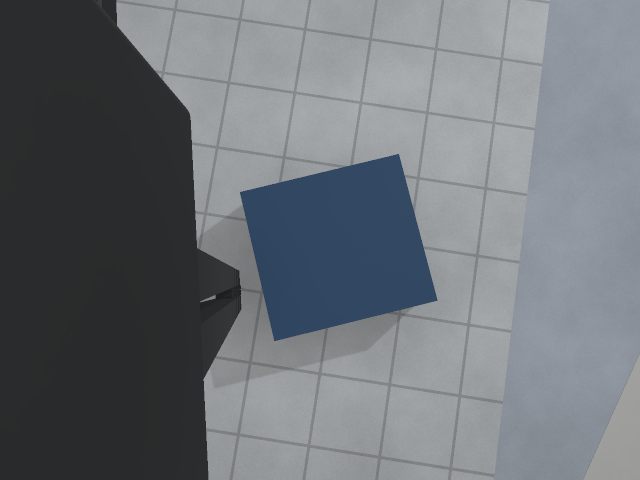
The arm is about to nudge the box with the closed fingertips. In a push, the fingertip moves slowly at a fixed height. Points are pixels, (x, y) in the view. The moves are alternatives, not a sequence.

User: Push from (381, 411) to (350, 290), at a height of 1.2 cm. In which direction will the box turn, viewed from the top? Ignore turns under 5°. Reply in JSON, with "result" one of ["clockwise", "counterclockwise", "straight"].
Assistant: {"result": "straight"}

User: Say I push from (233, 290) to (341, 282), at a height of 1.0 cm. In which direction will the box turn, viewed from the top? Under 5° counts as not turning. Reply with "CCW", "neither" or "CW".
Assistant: CCW

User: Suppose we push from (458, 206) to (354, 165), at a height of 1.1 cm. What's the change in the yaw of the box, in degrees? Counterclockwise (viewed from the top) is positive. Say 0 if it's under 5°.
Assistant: 28
